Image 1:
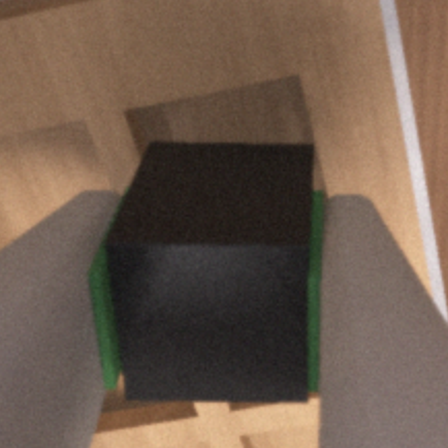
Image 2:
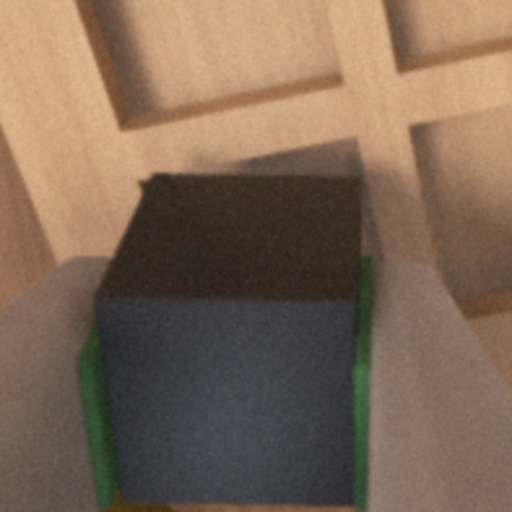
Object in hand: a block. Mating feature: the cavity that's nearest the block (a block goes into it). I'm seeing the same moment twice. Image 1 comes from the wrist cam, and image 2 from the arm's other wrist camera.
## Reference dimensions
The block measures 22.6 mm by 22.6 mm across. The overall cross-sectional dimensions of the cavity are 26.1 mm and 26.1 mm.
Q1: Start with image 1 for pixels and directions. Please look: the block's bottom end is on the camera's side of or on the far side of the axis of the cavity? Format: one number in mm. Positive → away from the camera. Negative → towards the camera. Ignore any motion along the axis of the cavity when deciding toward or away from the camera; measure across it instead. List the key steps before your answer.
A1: Image 1: leading end at [235, 214], cavity at [234, 174]
Image 2: leading end at [261, 268], cavity at [275, 259]
Let g be the gap along the axis, d the offset away from image 1's camera, and s the offset to the right in image 1
s ≈ 1.4 mm
In image 1 it looks 5.6 mm out along the axis: 0.44 g + 0.9 d - 0.01 s = 5.6
In image 2 it looks 1.3 mm out along the axis: 0.46 g - 0.89 d - 0.02 s = 1.3
Solving: g = 7.7 mm, d = 2.5 mm
Answer: 2.5
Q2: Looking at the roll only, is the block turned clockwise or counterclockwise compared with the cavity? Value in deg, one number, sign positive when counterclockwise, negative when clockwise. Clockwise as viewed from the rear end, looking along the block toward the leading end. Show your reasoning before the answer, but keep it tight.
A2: Across its leading end, its midline runs from [156, 213] to [313, 216]
Matched to the cavity, that would run from [160, 229] to [311, 200]
So it's rolled about 13° clockwise
Answer: -13
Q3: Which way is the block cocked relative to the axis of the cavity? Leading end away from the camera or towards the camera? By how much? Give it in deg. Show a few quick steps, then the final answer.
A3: If it were straight, the block would be seen about 29° from end-on
It's seen about 29° from end-on
Its rear end leans 29 - 29 = 0°
Answer: 0°
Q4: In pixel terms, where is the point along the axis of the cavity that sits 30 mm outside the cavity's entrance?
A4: [210, 281]
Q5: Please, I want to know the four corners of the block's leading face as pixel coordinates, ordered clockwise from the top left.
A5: [149, 140], [314, 143], [312, 282], [163, 279]
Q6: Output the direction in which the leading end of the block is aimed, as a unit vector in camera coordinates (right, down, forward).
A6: [0.01, -0.53, 0.85]
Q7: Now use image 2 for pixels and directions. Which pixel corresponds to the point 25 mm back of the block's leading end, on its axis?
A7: [235, 390]
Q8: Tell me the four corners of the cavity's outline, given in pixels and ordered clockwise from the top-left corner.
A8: [137, 180], [356, 135], [402, 331], [203, 367]
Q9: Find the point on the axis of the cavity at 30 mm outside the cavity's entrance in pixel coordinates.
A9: [248, 398]
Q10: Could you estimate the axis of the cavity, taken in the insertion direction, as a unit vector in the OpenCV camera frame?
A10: [0.01, -0.53, 0.85]
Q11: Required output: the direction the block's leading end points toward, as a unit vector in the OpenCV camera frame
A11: [0.01, -0.53, 0.85]
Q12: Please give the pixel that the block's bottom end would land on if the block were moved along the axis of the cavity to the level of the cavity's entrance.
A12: [267, 238]
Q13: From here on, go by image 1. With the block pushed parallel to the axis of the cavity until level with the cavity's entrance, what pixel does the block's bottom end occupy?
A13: [240, 190]
